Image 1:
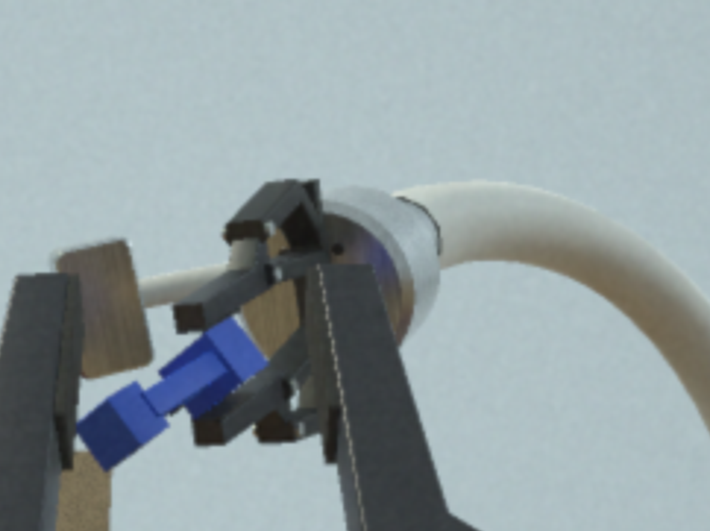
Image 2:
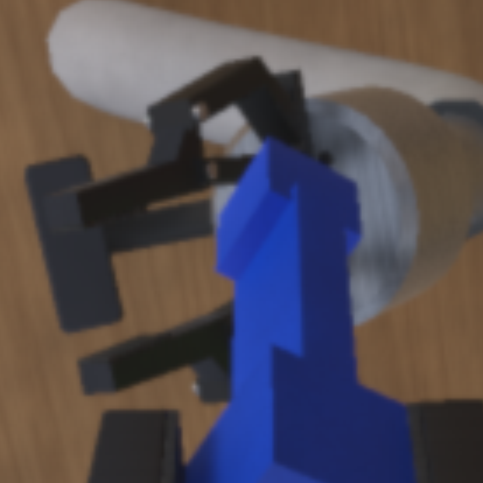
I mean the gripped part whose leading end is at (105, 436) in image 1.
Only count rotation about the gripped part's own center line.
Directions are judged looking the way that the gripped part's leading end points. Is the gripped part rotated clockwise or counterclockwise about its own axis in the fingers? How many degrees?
Clockwise, 32 degrees
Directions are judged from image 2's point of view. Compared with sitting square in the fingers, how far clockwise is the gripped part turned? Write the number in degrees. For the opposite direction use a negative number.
32
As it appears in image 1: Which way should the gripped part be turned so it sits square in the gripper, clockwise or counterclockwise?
Clockwise
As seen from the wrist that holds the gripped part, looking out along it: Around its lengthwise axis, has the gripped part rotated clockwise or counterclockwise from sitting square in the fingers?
Clockwise
